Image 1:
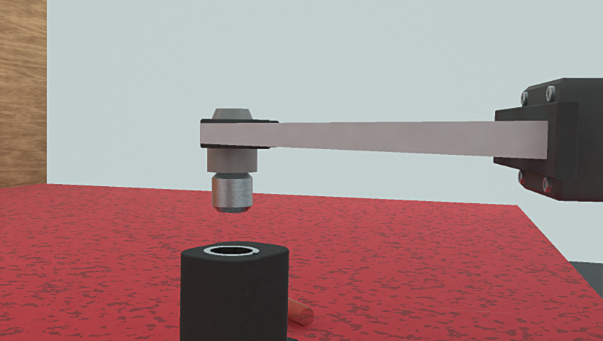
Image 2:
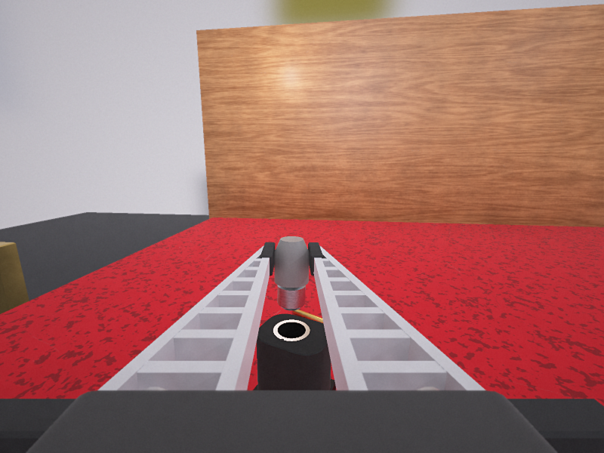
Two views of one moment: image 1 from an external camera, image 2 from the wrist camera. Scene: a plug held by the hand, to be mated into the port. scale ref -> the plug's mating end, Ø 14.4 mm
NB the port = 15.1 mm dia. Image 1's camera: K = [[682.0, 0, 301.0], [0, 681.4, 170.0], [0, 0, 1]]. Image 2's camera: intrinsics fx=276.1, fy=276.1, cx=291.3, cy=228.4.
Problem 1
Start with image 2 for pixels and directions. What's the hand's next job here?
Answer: It's lined up and straight, so guide it straight in.

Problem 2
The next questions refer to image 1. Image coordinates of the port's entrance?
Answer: (231,250)

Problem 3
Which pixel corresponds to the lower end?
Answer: (232,211)

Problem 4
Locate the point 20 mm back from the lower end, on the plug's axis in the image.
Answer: (232,154)

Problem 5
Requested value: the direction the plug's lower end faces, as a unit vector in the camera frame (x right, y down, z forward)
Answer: [-0.01, 1.00, 0.06]

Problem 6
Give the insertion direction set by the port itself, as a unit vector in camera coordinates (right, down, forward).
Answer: [-0.02, 1.00, 0.06]

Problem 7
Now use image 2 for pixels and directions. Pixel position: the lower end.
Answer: (291,305)

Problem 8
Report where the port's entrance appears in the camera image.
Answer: (291,329)

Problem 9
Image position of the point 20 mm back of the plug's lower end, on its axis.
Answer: (291,269)

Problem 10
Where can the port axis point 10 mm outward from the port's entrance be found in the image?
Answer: (291,312)

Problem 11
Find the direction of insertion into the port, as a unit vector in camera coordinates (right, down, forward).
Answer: [0.00, 0.97, 0.23]

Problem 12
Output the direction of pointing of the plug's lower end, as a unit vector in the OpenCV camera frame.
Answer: [-0.01, 0.98, 0.21]

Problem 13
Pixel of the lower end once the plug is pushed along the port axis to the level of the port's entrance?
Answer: (291,329)

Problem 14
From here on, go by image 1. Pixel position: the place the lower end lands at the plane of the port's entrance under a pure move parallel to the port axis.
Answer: (231,250)
